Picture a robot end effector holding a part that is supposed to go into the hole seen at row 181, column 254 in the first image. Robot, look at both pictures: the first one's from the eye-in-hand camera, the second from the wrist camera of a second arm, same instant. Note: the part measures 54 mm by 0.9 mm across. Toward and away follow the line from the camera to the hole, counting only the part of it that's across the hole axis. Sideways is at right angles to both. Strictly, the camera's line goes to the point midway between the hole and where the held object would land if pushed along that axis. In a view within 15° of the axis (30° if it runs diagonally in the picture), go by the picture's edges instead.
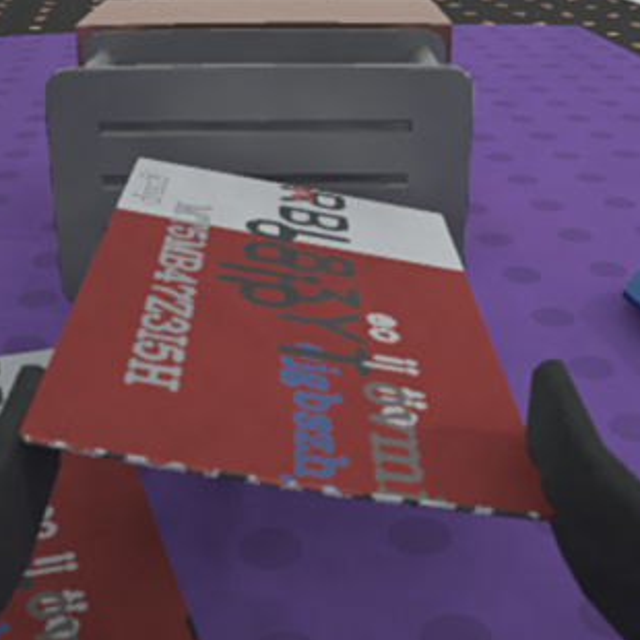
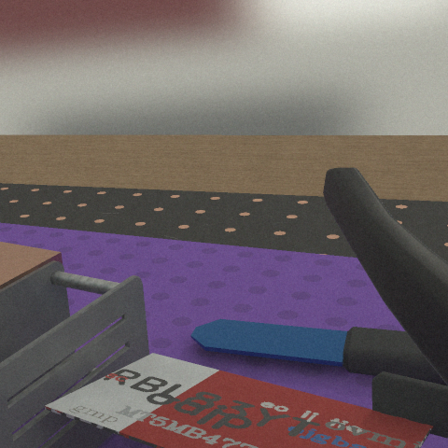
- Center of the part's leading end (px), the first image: [291, 188]
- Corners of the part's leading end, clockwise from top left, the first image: [147, 158], [433, 212], [432, 217], [146, 163]
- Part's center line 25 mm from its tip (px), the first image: [291, 243]
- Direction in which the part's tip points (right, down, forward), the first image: [-0.07, -0.37, 0.93]
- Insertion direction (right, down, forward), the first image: [-0.07, -0.37, 0.93]
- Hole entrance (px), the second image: [77, 385]
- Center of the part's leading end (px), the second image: [103, 378]
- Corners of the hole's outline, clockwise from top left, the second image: [15, 432], [127, 343], [127, 348], [16, 437]
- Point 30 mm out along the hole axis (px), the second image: [163, 413]
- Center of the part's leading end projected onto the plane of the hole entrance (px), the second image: [90, 373]
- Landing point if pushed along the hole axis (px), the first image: [291, 178]
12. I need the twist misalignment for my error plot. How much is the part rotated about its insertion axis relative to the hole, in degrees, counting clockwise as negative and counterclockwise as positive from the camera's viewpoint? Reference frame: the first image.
-12°
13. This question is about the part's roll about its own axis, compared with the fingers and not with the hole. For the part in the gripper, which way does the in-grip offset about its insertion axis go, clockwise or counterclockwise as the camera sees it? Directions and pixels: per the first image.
clockwise
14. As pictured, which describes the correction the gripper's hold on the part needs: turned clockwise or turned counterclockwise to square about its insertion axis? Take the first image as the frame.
It needs to be turned counterclockwise.
